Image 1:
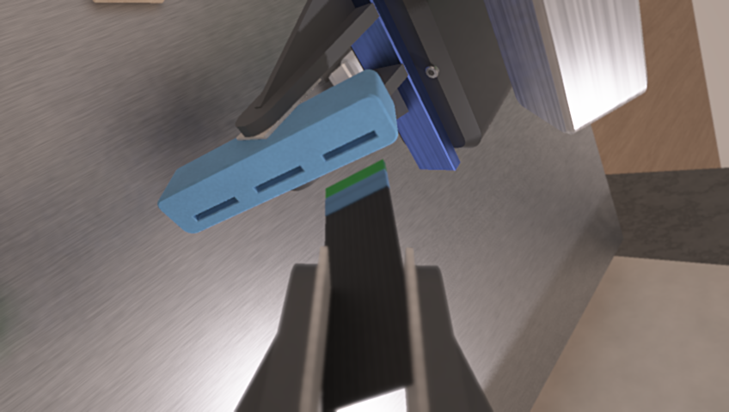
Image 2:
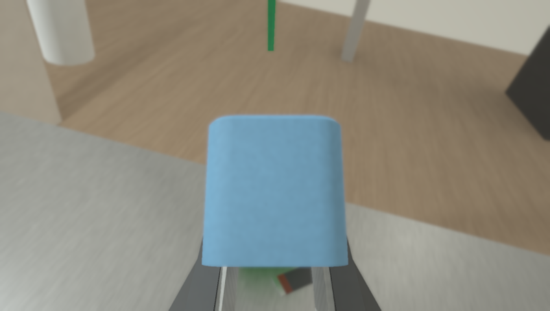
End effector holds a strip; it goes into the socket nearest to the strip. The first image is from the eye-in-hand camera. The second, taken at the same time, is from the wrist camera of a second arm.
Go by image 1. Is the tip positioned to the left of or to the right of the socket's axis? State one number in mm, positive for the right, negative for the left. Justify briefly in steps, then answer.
Tip at [354, 175], socket at [348, 146]
Gap along the axis ≈ 18.2 mm
Pushed straight in, it lands at [355, 134]
Its miss has a component of 6.3 px to the right
Scale that way ≈ 3.81 px/mm
Offset = 6.3 / 3.81 = 1.7 mm
So: 1.7
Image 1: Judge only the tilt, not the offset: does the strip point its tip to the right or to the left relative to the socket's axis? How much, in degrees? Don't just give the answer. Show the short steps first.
Tip at [354, 175]
50 mm back along its center line: [369, 385]
If it were straight, that would be at [350, 392]
The difference has a component of 18.6 px to the right
At about 7.47 px/mm, that's 18.6 / 7.47 = 2.5 mm
Its tail end leans asin(2.5 / 50) = 3° that way, so its tip points to the left
So: left, 3°
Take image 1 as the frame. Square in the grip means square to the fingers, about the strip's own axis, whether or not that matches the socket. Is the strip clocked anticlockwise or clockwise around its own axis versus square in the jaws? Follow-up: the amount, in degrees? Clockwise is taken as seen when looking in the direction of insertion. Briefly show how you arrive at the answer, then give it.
Across its tip, its midline runs from [326, 190] to [384, 160]
Square in the fingers, that would run from [321, 176] to [387, 174]
So it's rolled about 30° anticlockwise
So: anticlockwise, 30°
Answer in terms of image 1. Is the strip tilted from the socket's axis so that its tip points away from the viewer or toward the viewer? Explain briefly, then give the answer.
Tip at [354, 175]
50 mm back along its center line: [369, 385]
If it were straight, that would be at [350, 392]
The difference has a component of 6.0 px toward the viewer
At about 3.65 px/mm, that's 6.0 / 3.65 = 1.6 mm
Its tail end leans asin(1.6 / 50) = 2° that way, so its tip points away from the viewer
So: away
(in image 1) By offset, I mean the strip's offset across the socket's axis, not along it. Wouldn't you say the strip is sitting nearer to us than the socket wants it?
Yes
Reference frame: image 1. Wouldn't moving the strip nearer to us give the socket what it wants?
No
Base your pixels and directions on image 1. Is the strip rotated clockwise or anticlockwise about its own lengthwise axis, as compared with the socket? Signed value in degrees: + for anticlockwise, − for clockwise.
1
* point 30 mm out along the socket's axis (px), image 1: [345, 222]
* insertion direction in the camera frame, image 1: [-0.01, -0.64, 0.77]
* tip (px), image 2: [271, 26]
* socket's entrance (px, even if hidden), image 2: [256, 145]
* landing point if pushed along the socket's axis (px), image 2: [270, 139]
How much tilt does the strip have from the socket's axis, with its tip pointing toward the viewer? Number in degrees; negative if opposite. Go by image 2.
-3
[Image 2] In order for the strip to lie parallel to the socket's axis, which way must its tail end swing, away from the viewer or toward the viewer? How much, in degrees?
away, 3°
